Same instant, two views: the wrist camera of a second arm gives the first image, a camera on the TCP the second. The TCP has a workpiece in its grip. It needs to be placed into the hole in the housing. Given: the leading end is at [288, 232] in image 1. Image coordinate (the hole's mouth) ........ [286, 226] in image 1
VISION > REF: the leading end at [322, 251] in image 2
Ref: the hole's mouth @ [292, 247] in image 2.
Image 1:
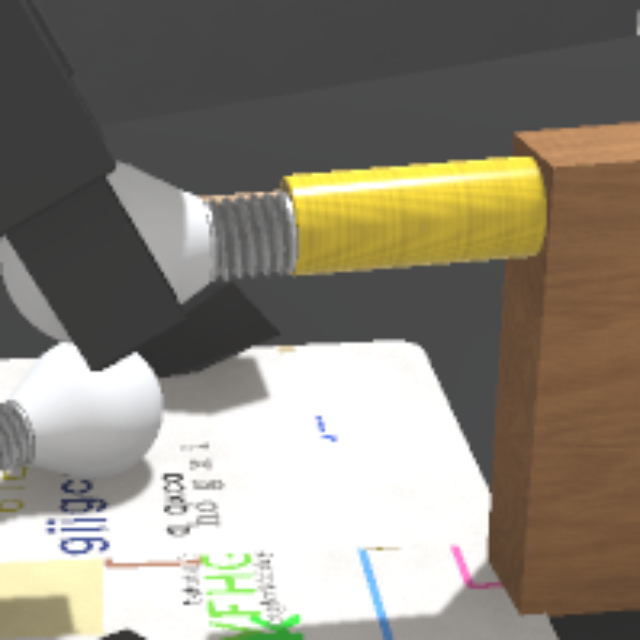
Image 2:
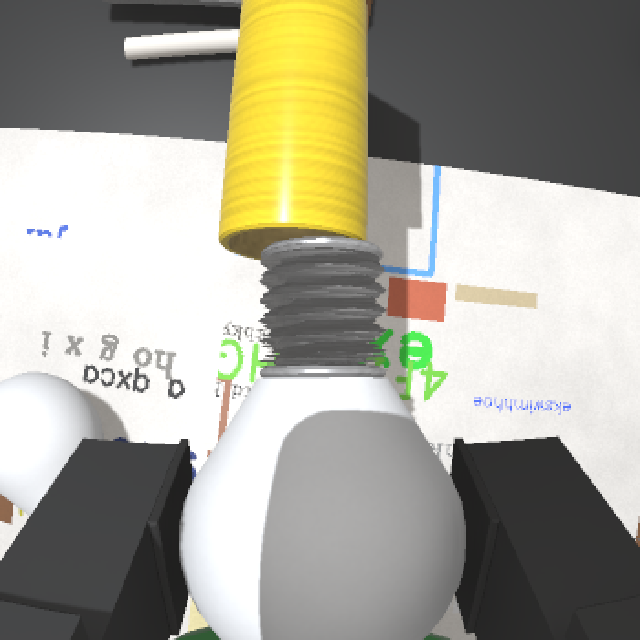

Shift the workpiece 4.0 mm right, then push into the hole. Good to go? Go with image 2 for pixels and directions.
No. That move goes the wrong way. Tilt the workpiece's rear end 2.0 degrees left, pivoting on its leading end. Shift the workpiece 4.0 mm left. Then guide it straight in.
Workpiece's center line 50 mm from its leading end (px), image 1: [37, 259]
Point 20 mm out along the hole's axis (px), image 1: [187, 234]
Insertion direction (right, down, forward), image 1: [1.00, -0.08, 0.00]
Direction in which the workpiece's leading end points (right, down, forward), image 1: [0.99, -0.11, 0.03]
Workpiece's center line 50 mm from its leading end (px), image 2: [322, 618]
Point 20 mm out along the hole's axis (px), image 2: [286, 396]
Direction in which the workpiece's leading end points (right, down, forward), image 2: [0.00, -0.97, 0.23]
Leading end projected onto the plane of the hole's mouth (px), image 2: [322, 248]
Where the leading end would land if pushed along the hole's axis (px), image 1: [290, 232]
